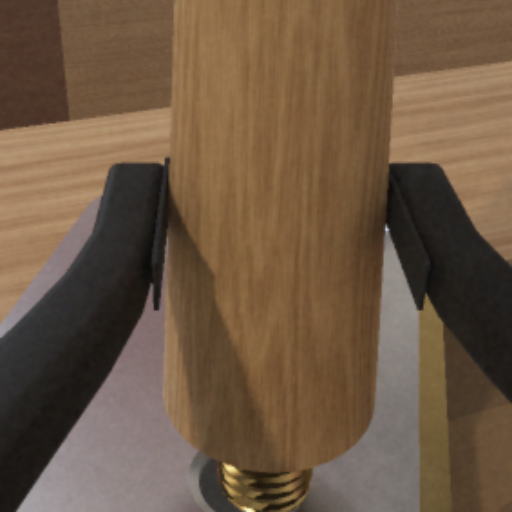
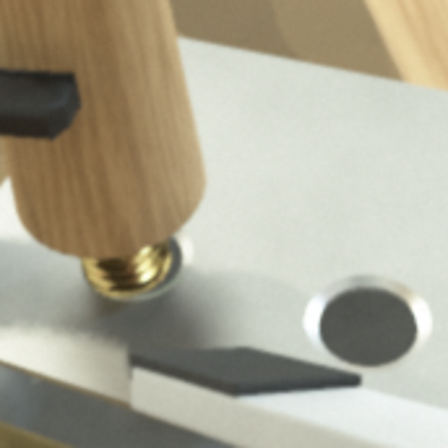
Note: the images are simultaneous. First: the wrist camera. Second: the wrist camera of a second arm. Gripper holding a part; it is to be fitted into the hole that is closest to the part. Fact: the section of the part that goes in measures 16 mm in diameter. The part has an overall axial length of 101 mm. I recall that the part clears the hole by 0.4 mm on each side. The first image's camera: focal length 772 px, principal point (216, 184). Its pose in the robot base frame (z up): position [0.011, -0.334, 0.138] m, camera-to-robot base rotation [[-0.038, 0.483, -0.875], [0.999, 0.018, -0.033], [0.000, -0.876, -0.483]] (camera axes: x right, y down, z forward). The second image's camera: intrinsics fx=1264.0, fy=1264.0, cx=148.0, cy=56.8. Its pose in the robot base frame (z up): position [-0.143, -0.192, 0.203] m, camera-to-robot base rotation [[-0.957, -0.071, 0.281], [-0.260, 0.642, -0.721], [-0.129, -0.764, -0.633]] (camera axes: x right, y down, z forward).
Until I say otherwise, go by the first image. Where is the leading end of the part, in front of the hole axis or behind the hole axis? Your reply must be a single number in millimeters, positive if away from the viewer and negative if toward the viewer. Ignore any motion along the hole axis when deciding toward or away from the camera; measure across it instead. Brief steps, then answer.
The first image: leading end at (264, 478), hole at (248, 476)
The second image: leading end at (127, 265), hole at (136, 256)
Let g be the gap along the axis, d the offset away from the first image's camera, and s the offset to the right in the first image
s ≈ 2.7 mm
In the first image it looks -0.3 mm out along the axis: 0.65 g + 0.76 d - 0.01 s = -0.3
In the second image it looks -1.2 mm out along the axis: 0.67 g - 0.33 d - 0.67 s = -1.2
Solving: g = 0.5 mm, d = -0.8 mm
Answer: -0.8
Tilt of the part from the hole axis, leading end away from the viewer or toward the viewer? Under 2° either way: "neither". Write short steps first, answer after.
Leading end at (264, 478)
50 mm back along its center line: (275, 224)
If it were straight, that would be at (275, 224)
The difference has a component of 0.0 px away from the viewer
At about 3.88 px/mm, that's 0.0 / 3.88 = 0.0 mm
Its rear end leans asin(0.0 / 50) = 0° that way
Answer: neither
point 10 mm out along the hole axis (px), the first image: (249, 433)
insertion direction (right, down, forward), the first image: [0.00, 0.88, 0.48]
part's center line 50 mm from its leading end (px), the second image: (81, 49)
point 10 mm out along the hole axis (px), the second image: (128, 218)
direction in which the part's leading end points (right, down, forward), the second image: [0.13, 0.76, 0.63]
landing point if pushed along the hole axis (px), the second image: (127, 267)
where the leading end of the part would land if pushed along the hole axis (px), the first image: (264, 481)
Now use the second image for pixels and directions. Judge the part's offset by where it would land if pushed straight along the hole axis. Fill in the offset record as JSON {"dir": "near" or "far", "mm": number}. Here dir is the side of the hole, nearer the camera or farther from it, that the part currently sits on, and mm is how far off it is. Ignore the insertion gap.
{"dir": "near", "mm": 2.1}
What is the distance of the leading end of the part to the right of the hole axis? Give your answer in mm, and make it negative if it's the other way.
-1.9
